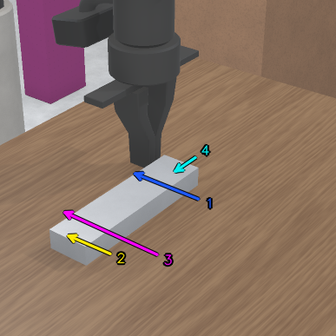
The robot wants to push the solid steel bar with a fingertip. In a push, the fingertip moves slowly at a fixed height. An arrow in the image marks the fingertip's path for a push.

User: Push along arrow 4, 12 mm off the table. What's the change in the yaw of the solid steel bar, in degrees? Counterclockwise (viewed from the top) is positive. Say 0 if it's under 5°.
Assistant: 0
